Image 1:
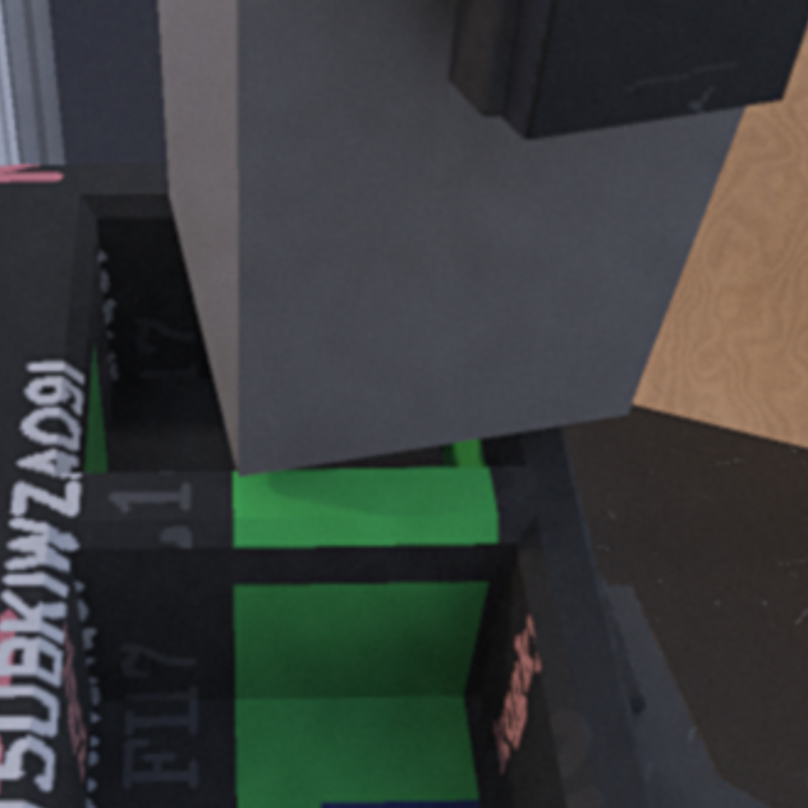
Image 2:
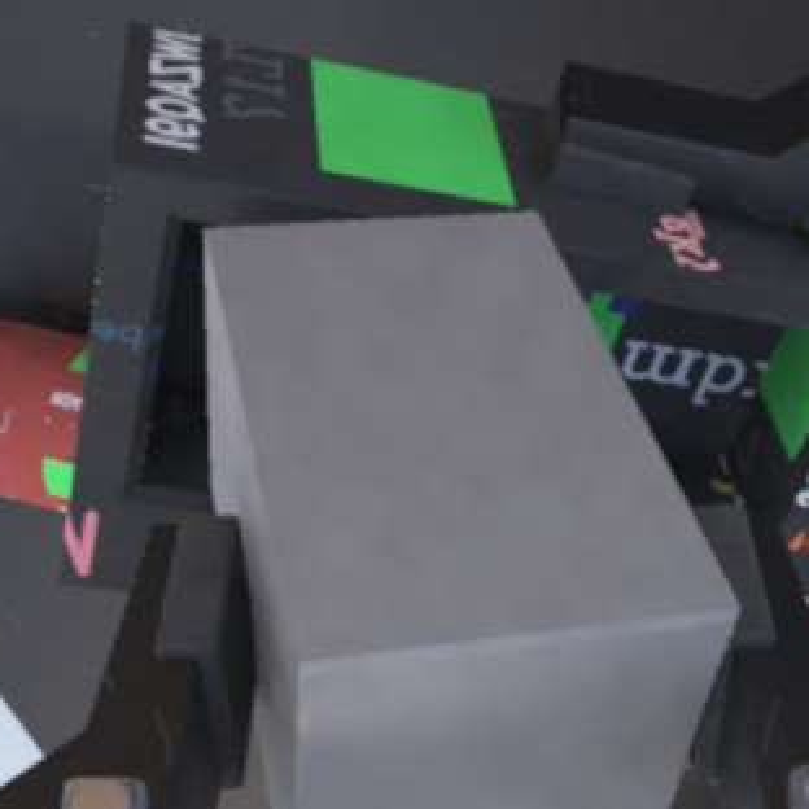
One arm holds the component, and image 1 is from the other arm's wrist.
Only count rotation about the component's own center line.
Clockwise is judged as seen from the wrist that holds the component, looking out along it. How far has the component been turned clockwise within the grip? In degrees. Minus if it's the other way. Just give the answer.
6.7
